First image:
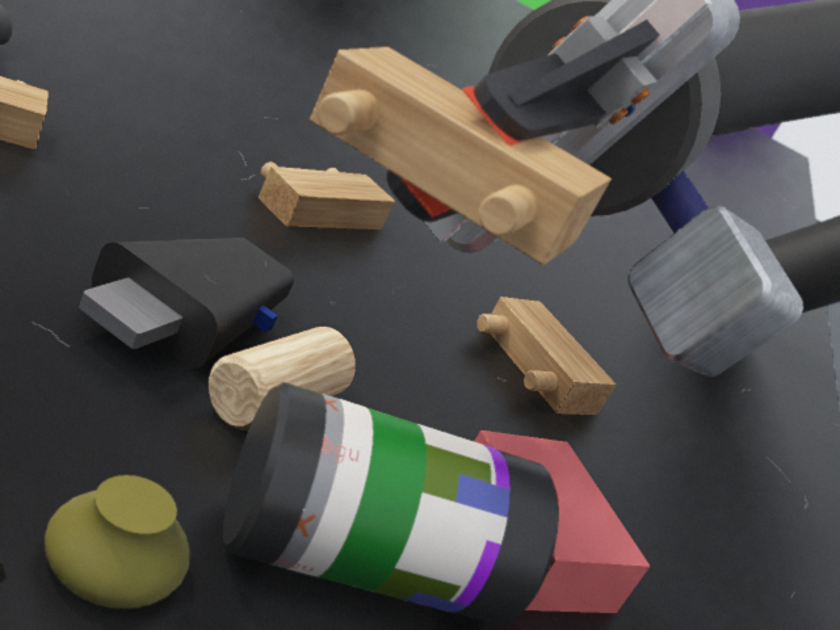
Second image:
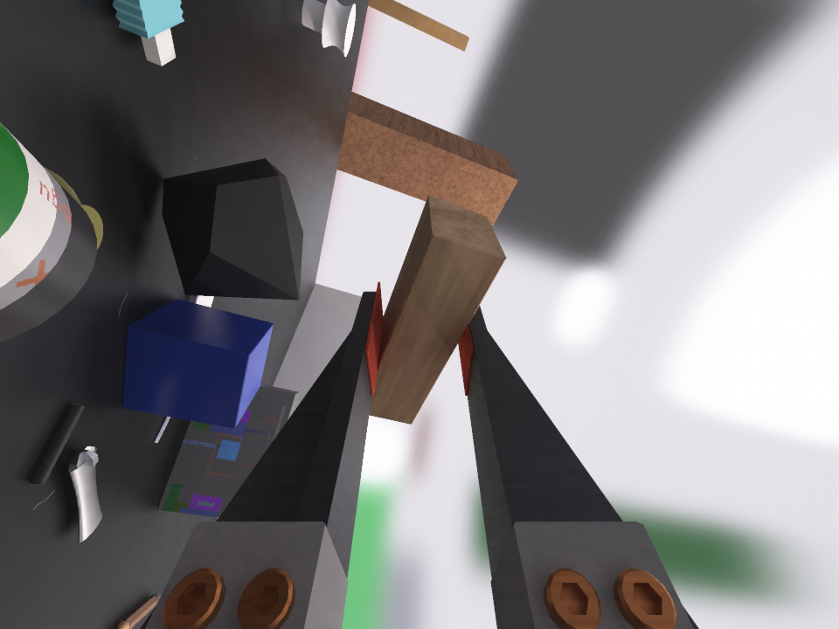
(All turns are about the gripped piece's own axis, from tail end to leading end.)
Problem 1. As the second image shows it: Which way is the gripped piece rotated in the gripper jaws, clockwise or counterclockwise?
Clockwise
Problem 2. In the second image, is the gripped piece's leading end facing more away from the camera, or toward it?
Away
